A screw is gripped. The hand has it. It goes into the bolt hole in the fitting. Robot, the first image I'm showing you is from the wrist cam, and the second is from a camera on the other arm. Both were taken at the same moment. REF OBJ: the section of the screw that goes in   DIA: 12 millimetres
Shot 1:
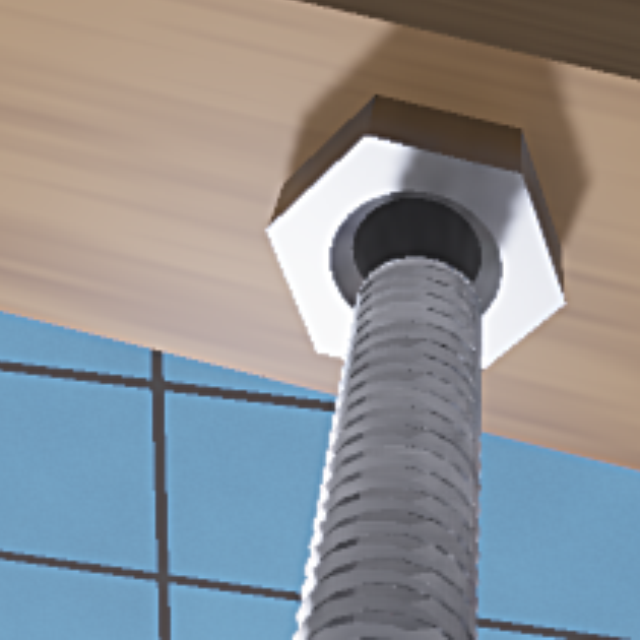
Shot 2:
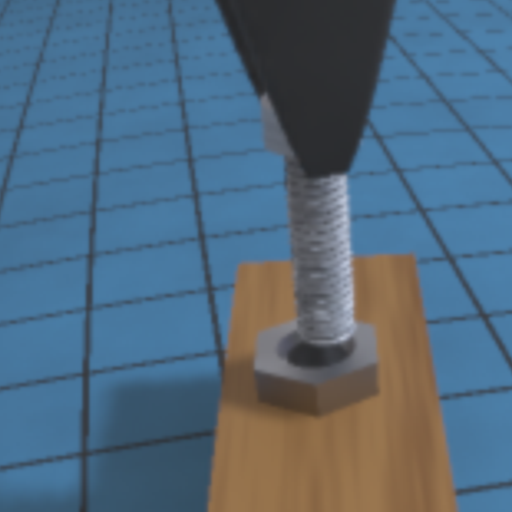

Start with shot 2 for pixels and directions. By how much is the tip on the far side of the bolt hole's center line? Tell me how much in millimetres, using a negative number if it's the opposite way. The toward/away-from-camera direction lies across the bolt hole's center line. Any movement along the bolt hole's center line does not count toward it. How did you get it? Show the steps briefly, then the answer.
Shot 2: tip at x=326, y=331, bolt hole at x=315, y=346
Shot 1: tip at x=418, y=308, bolt hole at x=414, y=266
Let g be the gap along the axis, d the offset away from shot 2's camera, and s the offset to the right in shot 2
s ≈ 2.3 mm
In shot 2 it looks 2.9 mm out along the axis: 0.85 g + 0.52 d = 2.9
In shot 1 it looks 0.9 mm across the axis (right is positive): 1.0 d - 0.06 s = 0.9
Solving: g = 2.8 mm, d = 1.0 mm
Final answer: 1.0
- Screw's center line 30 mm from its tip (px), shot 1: x=390, y=597
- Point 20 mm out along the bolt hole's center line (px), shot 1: x=393, y=426
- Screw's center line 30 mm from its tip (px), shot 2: x=317, y=195
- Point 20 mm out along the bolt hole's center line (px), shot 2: x=309, y=259
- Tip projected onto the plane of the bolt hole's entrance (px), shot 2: x=326, y=343
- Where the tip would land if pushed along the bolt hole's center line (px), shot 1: x=421, y=288
